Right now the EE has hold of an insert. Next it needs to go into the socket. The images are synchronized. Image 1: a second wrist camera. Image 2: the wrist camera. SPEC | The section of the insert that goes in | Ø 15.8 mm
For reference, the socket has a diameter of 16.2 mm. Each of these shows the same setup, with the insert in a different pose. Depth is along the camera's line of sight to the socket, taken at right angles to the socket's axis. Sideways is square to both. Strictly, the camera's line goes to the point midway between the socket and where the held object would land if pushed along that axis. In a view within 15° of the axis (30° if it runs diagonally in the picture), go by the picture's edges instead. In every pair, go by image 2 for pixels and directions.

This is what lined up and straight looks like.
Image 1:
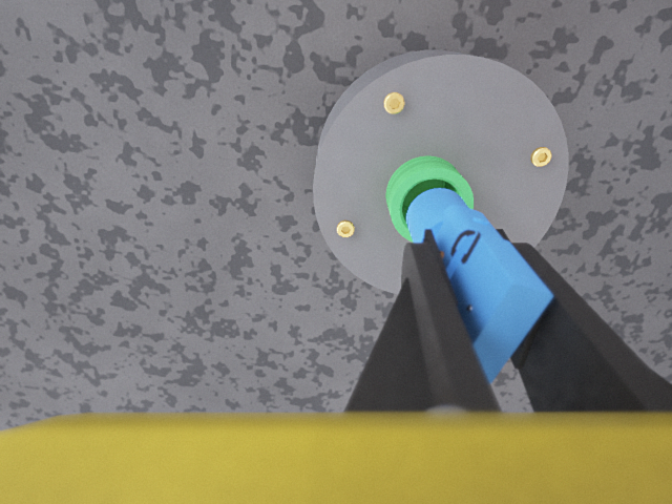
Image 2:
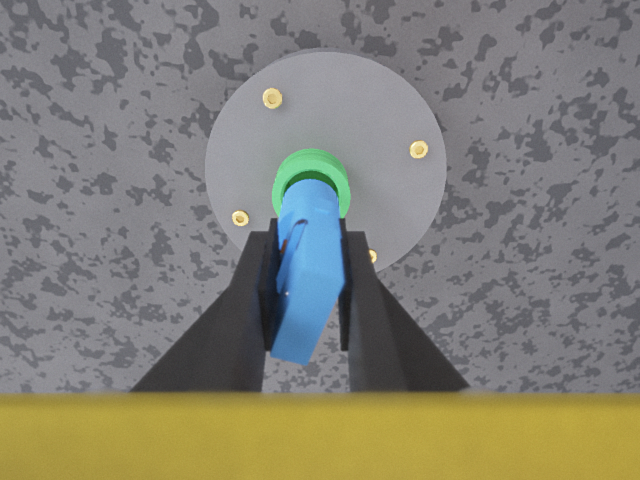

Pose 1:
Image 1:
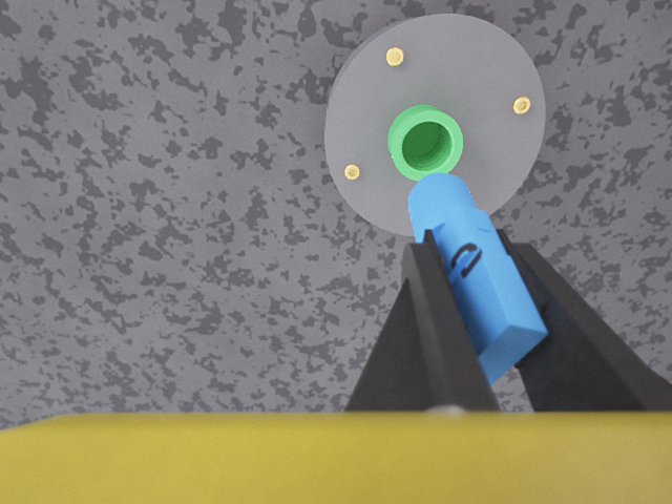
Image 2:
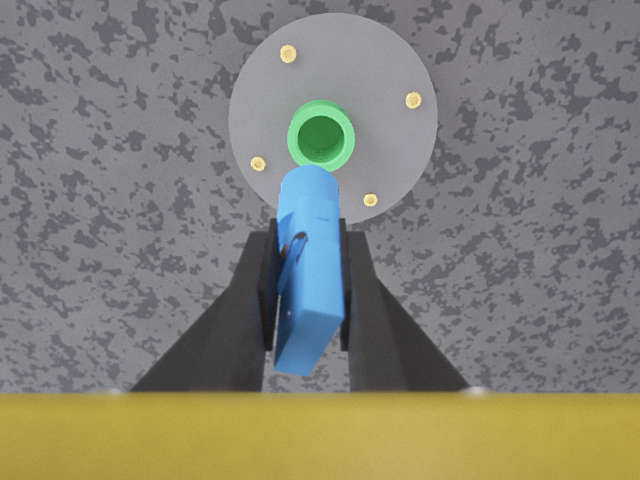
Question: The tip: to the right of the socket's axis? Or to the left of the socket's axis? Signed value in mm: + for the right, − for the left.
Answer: -3

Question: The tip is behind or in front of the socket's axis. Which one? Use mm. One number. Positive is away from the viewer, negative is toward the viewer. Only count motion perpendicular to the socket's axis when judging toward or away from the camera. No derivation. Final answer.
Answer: 4

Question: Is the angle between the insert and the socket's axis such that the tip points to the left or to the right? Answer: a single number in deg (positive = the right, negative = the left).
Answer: -1

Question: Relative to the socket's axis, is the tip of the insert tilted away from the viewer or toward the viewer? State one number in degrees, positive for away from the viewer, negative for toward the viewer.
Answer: -13

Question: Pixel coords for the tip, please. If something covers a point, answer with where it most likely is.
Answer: x=309, y=183

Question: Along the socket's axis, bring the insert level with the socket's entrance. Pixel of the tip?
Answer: x=311, y=153

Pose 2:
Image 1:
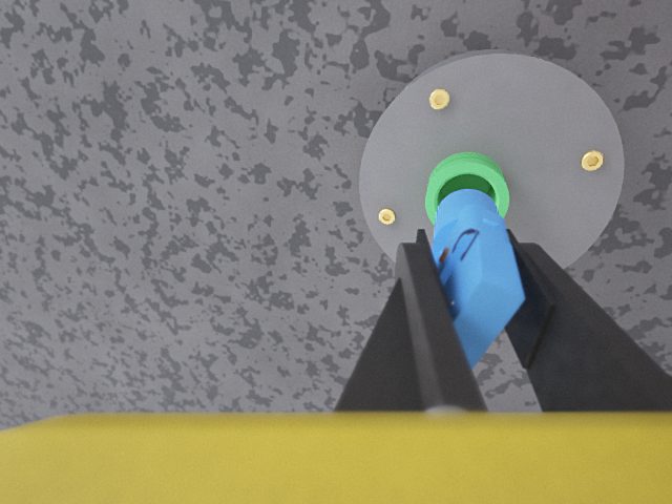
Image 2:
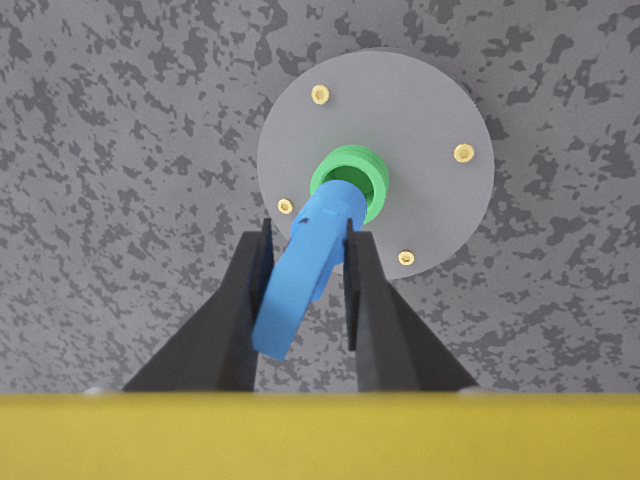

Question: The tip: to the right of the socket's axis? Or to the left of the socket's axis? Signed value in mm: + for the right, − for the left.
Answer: 0

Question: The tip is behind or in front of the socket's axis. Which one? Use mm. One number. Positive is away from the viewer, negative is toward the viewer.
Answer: 0

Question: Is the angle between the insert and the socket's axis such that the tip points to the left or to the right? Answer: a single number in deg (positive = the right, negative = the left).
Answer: 0

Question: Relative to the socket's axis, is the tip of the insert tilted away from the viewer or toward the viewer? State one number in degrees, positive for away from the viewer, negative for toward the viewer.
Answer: 0

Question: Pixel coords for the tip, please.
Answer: x=341, y=202

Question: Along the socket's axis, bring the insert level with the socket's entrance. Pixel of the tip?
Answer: x=346, y=192
